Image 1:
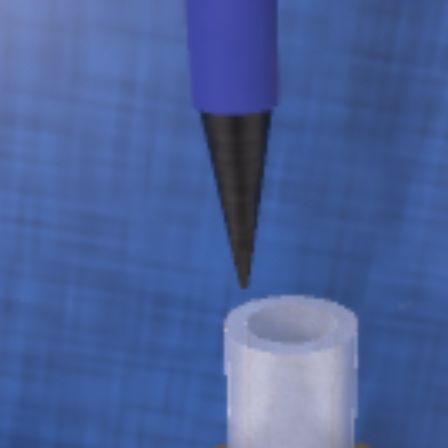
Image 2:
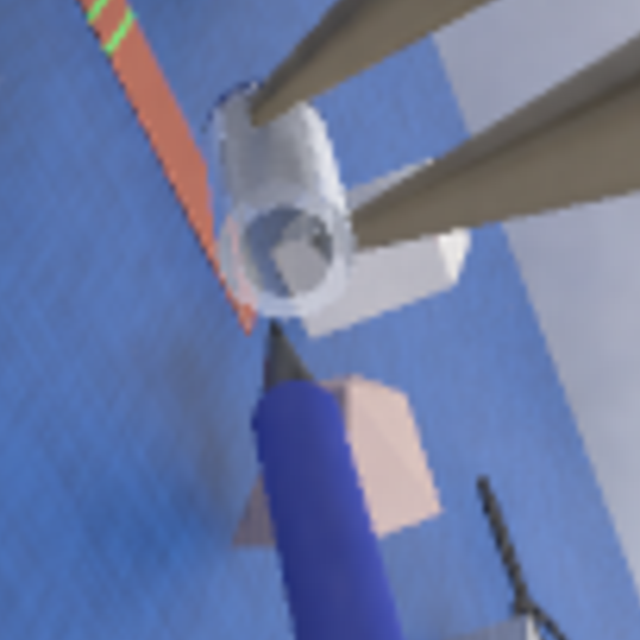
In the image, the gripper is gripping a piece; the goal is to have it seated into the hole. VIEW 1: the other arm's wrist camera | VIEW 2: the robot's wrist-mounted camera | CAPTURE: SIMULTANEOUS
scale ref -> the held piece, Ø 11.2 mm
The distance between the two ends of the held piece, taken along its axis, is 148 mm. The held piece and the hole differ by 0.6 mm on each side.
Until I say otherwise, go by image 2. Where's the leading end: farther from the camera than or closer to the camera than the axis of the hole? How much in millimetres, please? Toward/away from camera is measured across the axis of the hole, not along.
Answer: 8 mm farther
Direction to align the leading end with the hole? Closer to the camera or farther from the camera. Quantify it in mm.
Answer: 8 mm closer
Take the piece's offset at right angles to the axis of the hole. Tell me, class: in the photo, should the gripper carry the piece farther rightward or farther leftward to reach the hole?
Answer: It should carry it farther rightward.
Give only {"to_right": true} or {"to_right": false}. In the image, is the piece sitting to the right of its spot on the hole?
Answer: {"to_right": false}
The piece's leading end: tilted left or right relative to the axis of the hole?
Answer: Left
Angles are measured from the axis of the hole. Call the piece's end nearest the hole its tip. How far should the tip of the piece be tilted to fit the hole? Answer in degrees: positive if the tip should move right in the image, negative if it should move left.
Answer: +2°
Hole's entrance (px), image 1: x=291, y=322
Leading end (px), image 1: x=244, y=287
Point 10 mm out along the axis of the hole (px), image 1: x=291, y=255
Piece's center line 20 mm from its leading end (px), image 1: x=237, y=151
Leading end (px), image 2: x=273, y=323
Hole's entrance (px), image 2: x=286, y=252
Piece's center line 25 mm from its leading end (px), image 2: x=295, y=416
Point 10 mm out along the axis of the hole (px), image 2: x=293, y=286
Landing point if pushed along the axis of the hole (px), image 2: x=271, y=314
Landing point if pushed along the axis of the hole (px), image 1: x=244, y=305
